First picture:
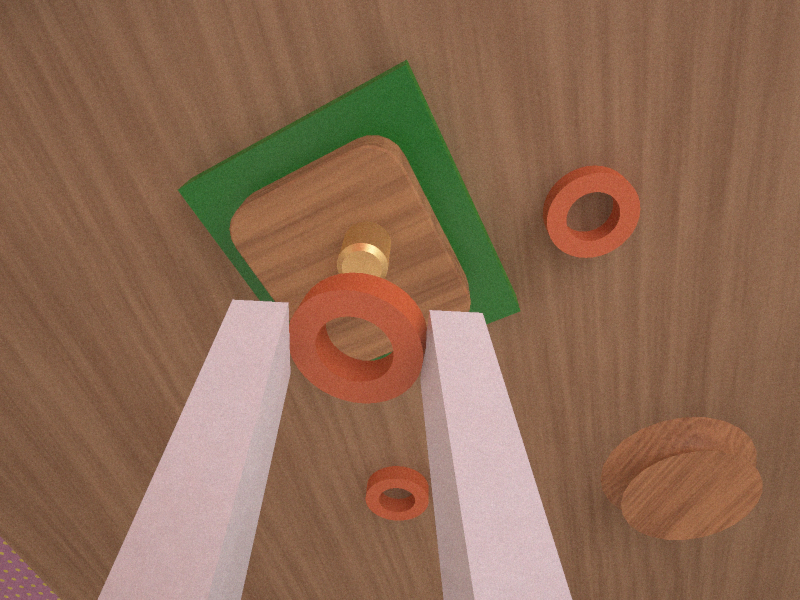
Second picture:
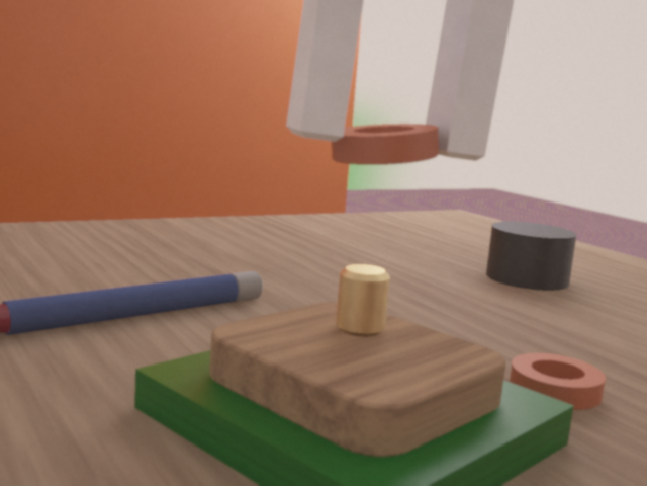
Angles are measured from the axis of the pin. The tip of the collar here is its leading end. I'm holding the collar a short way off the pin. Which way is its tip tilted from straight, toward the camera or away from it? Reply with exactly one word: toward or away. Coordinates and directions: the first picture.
toward
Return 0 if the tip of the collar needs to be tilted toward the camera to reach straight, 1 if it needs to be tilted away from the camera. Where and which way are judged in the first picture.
1
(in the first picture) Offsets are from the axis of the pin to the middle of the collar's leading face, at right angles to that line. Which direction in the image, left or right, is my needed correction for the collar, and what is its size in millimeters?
Left, 3.3 mm
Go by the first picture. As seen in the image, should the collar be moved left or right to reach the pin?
Left
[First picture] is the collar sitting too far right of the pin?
yes
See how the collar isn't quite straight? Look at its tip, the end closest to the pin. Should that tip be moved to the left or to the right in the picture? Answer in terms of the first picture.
Left
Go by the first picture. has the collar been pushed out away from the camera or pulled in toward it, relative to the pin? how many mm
pulled in toward the camera, 2.2 mm
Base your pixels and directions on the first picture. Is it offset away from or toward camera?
Toward
